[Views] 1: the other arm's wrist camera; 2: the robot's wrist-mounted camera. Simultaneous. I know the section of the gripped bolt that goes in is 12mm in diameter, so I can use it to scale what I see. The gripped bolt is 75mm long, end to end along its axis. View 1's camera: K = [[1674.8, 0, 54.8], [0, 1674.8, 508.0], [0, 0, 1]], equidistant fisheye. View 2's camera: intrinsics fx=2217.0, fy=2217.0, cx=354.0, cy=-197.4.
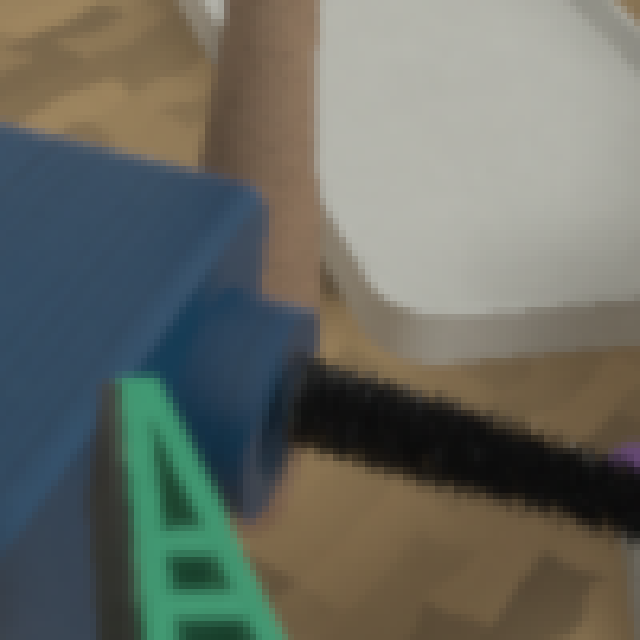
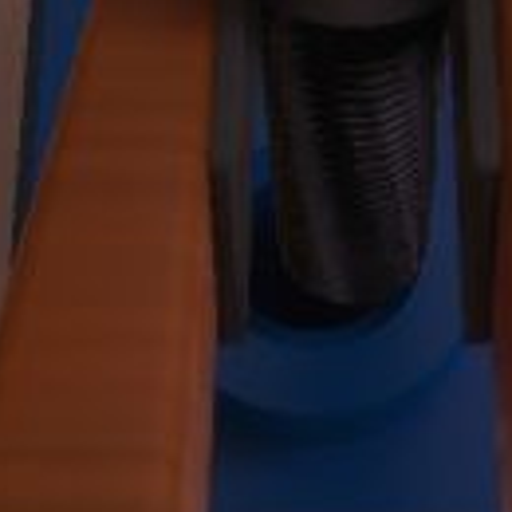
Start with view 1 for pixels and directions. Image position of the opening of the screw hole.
[282, 416]
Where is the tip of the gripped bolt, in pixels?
[298, 400]
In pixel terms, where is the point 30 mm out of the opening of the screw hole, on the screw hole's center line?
[518, 489]
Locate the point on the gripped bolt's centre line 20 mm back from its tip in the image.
[457, 448]
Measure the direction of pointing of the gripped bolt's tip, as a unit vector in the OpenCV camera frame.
[-0.91, -0.29, 0.30]
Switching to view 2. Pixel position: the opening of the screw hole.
[313, 240]
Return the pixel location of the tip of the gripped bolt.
[354, 234]
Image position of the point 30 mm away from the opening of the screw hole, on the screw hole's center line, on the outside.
[308, 98]
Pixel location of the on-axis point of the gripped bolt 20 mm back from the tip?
[354, 146]
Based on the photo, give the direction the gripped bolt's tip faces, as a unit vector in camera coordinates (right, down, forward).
[0.00, 0.48, 0.88]
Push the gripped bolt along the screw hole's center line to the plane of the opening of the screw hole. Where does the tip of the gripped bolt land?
[353, 240]
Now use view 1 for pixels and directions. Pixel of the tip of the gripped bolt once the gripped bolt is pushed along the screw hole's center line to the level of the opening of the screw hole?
[284, 396]
